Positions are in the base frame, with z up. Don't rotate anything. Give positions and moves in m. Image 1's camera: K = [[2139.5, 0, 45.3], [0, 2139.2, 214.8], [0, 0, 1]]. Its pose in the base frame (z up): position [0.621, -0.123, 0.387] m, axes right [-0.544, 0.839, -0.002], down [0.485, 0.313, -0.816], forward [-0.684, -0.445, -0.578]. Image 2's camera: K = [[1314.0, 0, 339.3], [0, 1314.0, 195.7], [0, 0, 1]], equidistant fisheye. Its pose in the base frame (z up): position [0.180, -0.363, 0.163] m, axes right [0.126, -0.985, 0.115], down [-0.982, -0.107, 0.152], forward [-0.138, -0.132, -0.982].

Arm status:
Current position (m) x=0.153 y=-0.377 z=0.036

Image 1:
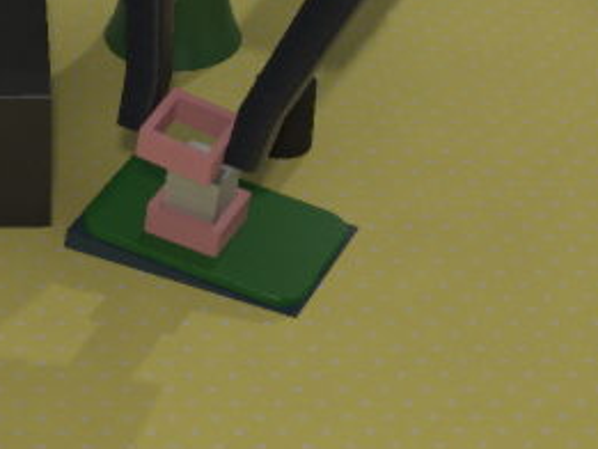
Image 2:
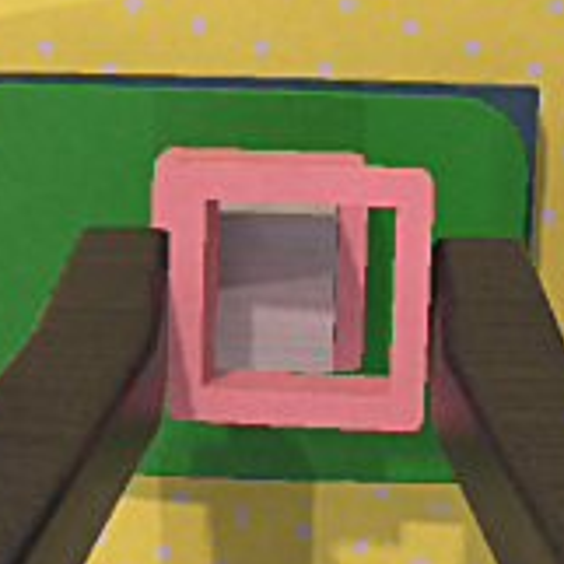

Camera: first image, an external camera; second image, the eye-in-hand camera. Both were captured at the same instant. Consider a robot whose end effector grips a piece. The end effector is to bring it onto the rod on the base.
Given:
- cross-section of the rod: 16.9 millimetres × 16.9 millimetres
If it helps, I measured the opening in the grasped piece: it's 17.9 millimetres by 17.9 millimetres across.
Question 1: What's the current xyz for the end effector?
x=0.153 y=-0.377 z=0.036

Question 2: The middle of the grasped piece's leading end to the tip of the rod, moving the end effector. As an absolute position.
x=0.151 y=-0.372 z=0.031
